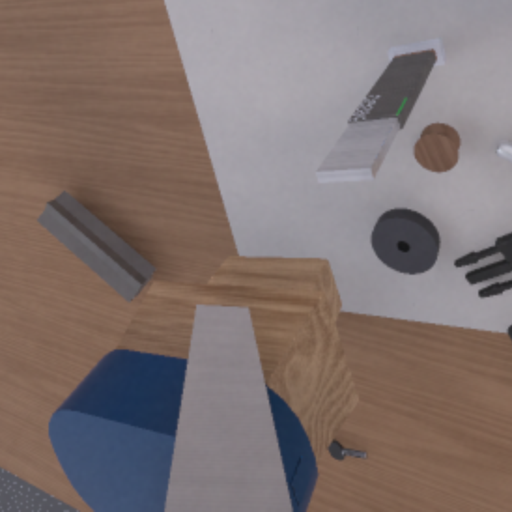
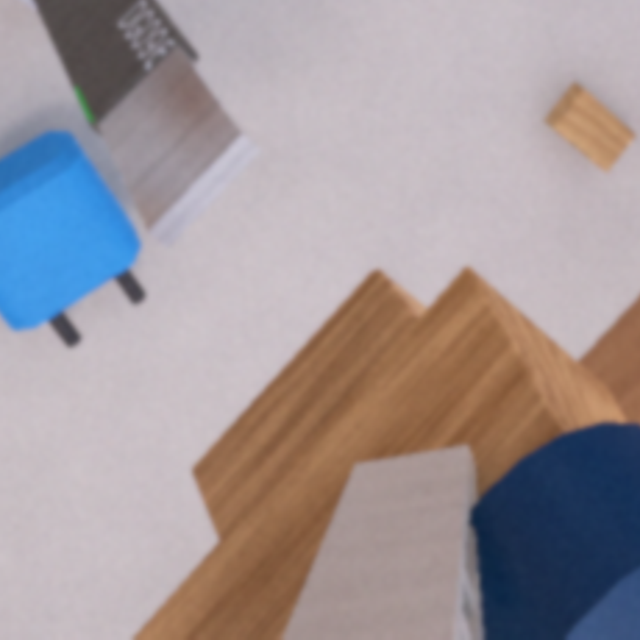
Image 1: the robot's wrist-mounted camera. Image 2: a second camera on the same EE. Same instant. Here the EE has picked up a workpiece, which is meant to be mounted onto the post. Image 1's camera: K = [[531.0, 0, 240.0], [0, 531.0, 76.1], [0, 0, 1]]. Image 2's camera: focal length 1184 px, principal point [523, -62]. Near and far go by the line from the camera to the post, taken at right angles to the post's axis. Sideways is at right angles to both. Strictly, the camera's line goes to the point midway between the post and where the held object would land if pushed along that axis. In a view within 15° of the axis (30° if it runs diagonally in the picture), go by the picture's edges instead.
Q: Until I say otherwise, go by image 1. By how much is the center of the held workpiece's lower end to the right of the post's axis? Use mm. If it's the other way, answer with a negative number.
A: 0.4
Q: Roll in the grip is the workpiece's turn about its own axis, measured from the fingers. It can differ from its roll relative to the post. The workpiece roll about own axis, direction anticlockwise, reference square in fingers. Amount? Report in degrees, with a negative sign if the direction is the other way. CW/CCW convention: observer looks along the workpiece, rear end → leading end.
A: 26
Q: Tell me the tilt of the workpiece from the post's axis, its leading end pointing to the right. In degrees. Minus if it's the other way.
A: 0
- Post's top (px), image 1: [343, 175]
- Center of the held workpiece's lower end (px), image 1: [282, 279]
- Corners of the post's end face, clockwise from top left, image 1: [315, 171], [370, 167], [373, 180], [318, 183]
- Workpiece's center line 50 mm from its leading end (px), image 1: [172, 461]
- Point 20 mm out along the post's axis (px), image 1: [324, 207]
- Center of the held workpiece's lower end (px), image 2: [323, 394]
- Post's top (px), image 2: [205, 190]
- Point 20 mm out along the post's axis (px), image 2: [242, 252]
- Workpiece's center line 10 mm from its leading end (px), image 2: [355, 447]
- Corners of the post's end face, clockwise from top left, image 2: [242, 134], [262, 150], [168, 248], [147, 232]
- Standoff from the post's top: 54.1 mm
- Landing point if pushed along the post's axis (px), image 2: [202, 191]
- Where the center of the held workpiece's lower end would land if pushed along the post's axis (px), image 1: [344, 176]
